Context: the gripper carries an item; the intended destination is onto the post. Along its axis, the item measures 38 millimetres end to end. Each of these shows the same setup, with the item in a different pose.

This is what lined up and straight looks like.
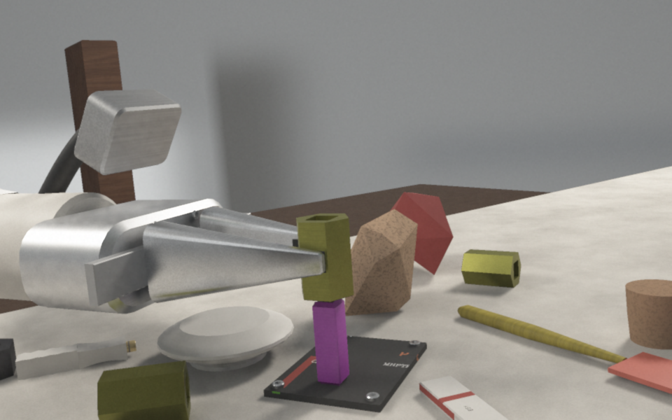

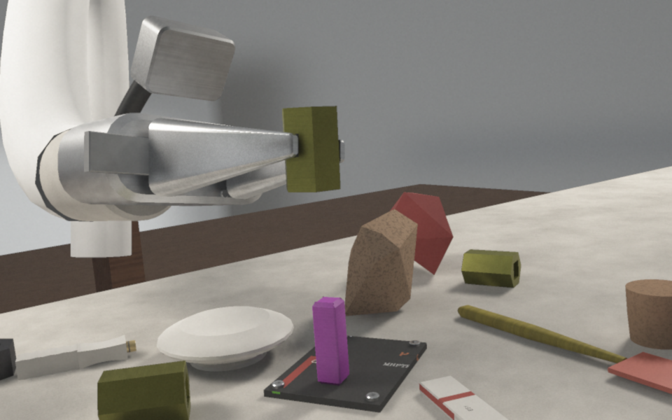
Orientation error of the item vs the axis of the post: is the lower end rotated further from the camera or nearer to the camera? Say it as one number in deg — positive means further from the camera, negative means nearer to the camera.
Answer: -1

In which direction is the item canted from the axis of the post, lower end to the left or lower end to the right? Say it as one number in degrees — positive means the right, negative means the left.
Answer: -1

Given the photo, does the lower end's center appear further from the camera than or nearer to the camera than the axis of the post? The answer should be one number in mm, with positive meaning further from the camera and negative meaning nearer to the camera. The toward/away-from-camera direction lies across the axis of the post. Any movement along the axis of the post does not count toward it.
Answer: -6.3

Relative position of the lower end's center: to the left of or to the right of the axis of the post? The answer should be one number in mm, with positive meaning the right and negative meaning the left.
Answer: -3.2

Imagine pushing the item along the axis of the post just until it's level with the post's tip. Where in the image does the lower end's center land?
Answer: [321, 304]

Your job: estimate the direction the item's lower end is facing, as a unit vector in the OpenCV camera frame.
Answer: [0.05, 0.99, 0.14]

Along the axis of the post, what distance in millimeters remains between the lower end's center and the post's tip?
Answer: 56.5 mm

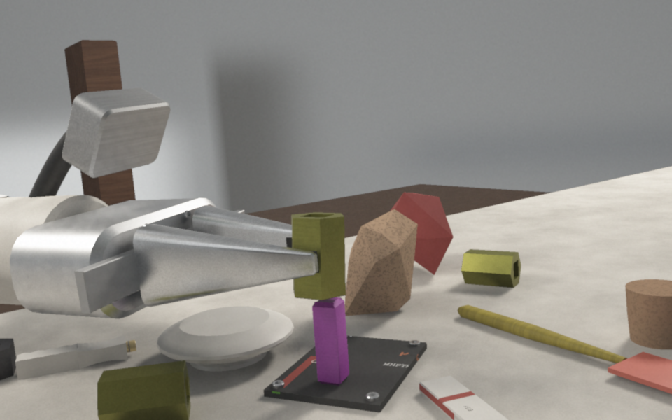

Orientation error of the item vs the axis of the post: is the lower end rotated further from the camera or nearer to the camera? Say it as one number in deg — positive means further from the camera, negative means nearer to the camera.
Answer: -3

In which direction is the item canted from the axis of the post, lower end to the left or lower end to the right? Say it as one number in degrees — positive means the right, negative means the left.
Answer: -3

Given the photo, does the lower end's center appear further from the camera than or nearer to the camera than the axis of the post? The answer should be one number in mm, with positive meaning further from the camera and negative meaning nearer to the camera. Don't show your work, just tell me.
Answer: -4.3

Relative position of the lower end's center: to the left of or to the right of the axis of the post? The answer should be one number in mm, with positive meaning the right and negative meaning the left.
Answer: -4.1

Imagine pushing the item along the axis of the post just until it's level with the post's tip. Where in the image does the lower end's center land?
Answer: [319, 302]

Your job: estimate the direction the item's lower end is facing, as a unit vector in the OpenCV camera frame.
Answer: [0.02, 0.99, 0.11]

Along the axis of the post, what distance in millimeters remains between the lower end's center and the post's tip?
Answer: 4.9 mm

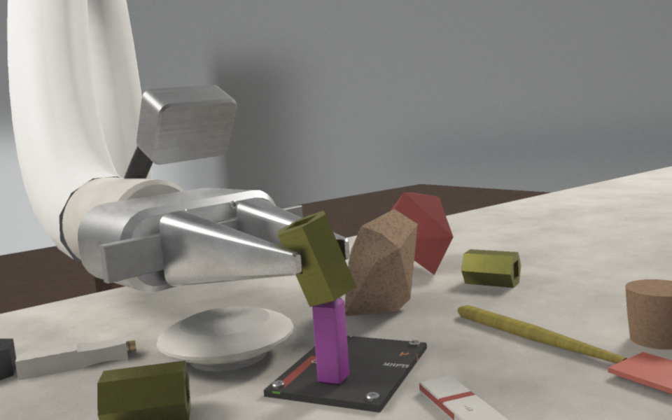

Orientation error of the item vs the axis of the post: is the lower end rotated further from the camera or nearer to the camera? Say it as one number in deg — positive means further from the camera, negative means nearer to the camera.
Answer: 0

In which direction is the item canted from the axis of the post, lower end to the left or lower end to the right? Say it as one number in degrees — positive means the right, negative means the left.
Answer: 19

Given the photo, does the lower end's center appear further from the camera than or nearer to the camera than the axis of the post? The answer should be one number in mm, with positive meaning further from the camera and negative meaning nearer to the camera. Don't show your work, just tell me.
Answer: -3.5

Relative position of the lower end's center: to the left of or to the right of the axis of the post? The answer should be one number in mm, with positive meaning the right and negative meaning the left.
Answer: 2.2

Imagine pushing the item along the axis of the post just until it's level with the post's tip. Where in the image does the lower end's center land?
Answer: [332, 301]

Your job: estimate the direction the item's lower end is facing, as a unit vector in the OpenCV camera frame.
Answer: [0.39, 0.91, 0.15]

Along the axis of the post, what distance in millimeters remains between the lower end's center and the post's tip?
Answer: 4.2 mm

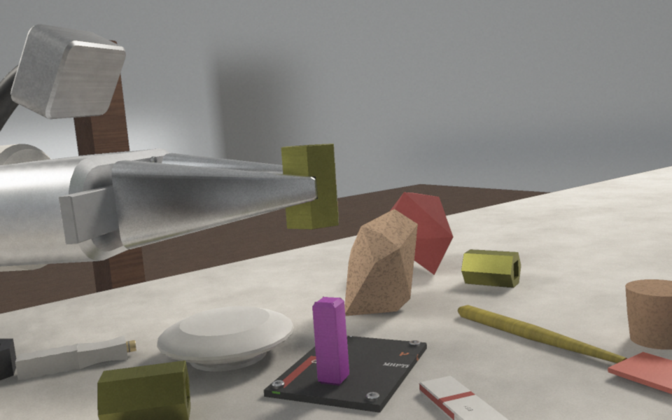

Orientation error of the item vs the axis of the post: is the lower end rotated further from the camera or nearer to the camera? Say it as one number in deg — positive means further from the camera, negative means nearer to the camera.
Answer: -1

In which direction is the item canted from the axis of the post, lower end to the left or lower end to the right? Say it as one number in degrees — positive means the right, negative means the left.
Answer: 0

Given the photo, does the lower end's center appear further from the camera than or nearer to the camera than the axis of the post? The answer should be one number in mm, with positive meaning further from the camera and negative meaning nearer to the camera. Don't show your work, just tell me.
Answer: -2.5

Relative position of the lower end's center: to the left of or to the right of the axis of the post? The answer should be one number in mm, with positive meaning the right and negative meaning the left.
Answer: -4.4

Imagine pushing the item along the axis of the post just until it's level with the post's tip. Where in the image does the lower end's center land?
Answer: [319, 301]

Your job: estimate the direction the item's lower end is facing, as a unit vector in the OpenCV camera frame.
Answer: [0.06, 0.99, 0.13]

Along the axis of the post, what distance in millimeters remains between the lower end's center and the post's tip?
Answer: 38.8 mm

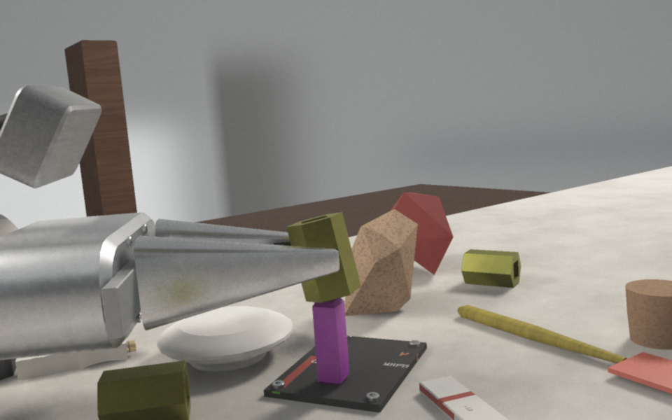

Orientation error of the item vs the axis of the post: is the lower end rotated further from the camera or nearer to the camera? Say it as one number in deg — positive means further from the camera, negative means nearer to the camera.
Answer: -5

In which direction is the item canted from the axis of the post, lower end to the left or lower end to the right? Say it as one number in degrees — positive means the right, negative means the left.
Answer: 10

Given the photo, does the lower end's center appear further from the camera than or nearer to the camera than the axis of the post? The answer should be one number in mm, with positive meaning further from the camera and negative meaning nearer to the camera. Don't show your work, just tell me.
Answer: -1.6

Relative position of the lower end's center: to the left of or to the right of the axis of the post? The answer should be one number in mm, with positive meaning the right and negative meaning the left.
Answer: 3.1

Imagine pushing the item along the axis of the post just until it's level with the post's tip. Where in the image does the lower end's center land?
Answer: [334, 300]

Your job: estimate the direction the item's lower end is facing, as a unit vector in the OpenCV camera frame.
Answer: [0.25, 0.97, 0.07]

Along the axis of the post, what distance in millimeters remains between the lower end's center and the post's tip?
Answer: 3.0 mm
